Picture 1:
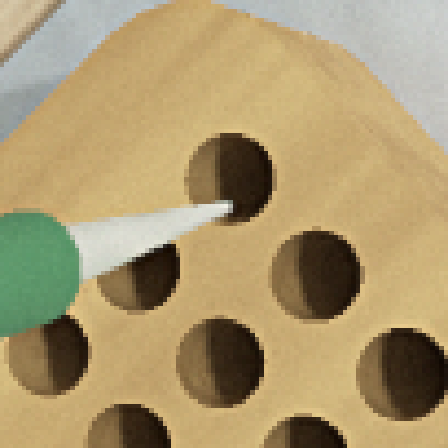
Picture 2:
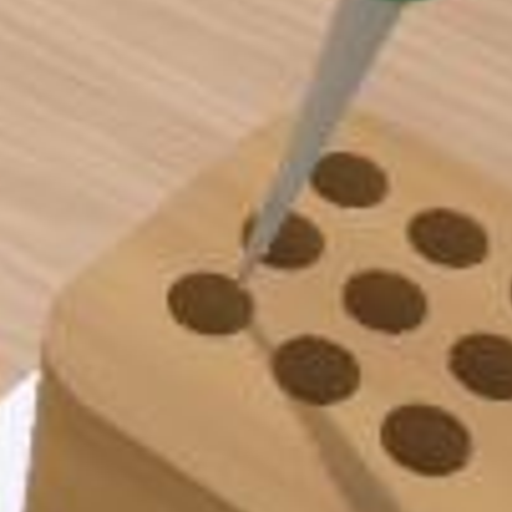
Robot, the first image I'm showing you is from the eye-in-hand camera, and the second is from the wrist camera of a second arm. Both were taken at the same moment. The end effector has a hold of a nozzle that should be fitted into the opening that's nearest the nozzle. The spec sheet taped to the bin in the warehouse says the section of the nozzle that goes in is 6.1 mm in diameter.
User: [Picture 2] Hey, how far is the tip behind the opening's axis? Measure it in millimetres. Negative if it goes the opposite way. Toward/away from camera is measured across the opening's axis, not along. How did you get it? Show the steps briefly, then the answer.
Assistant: Picture 2: tip at (240, 285), opening at (210, 303)
Picture 1: tip at (225, 207), opening at (229, 179)
Let g be the gap along the axis, d the offset away from picture 2's camera, and s the offset to the right in picture 2
s ≈ 2.6 mm
In picture 2 it looks 2.4 mm out along the axis: 0.7 g + 0.71 d - 0.01 s = 2.4
In picture 1 it looks 0.2 mm out along the axis: 0.24 g - 0.93 d + 0.28 s = 0.2
Solving: g = 2.3 mm, d = 1.2 mm
Answer: 1.2
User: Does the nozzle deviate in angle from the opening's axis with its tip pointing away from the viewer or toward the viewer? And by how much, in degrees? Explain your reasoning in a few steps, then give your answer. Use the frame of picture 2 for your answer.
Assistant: If it were straight, the nozzle would be seen about 45° from end-on
It's seen about 41° from end-on
Its back end leans 45 - 41 = 4° toward the viewer, so its tip points away from the viewer
Answer: away, 4°
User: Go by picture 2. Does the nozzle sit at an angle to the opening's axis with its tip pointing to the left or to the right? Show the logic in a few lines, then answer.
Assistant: Tip at (240, 285)
30 mm back along its center line: (330, 89)
If it were straight, that would be at (288, 60)
The difference has a component of 46.9 px to the right
At about 10.83 px/mm, that's 46.9 / 10.83 = 4.3 mm
Its back end leans asin(4.3 / 30) = 8° that way, so its tip points to the left
Answer: left
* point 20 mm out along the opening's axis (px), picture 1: (179, 176)
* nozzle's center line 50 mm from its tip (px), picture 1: (9, 273)
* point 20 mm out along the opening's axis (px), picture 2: (239, 161)
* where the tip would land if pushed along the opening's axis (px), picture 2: (236, 301)
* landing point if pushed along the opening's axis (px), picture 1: (231, 207)
